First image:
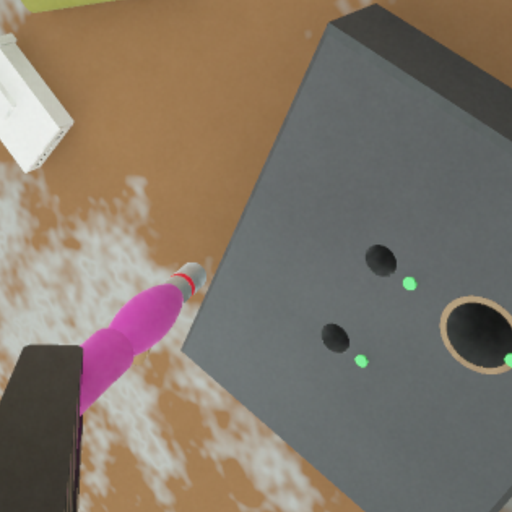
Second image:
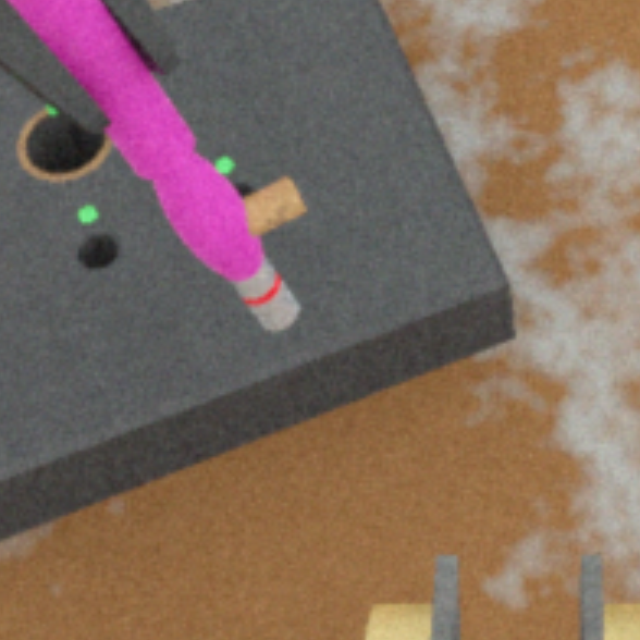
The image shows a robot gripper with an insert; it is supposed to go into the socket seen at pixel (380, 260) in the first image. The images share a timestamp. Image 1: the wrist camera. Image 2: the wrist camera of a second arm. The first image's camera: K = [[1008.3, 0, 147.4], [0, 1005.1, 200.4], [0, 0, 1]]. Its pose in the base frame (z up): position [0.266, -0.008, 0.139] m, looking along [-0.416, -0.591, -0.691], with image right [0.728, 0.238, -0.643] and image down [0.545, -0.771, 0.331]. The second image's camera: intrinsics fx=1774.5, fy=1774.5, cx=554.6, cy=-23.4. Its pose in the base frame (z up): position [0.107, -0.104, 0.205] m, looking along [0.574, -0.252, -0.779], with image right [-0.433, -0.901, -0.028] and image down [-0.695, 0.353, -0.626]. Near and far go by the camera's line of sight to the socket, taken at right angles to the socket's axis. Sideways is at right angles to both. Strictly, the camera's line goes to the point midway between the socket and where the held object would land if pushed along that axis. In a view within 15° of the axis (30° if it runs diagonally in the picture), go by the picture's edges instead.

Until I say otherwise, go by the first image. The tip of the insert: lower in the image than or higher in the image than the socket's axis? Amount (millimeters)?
Higher, 14.6 mm
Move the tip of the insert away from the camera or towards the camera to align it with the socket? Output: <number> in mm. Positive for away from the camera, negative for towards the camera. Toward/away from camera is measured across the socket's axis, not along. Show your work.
The first image: tip at (194, 274), socket at (380, 260)
The second image: tip at (280, 314), socket at (98, 250)
Let g be the gap along the axis, d the offset away from the first image's camera, and s the offset downward in the first image
s ≈ -14.6 mm
In the first image it looks 24.7 mm out along the axis: 0.6 g + 0.79 d + 0.06 s = 24.7
In the second image it looks -15.2 mm out along the axis: 0.55 g - 0.39 d + 0.73 s = -15.2
Solving: g = 9.6 mm, d = 25.1 mm
So: -25.1
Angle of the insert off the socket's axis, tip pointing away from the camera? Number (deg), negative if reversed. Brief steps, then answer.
If it were straight, the insert would be seen about 46° from end-on
It's seen about 31° from end-on
Its back end leans 46 - 31 = 15° towards the camera, so its tip points away from the camera
So: 15
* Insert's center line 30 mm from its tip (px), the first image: (111, 350)
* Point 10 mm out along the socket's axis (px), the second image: (79, 208)
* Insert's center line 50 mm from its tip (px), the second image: (70, 23)
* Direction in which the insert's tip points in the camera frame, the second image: [0.29, 0.68, 0.67]
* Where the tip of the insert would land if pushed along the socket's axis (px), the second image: (292, 353)
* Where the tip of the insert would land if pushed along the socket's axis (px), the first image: (228, 253)
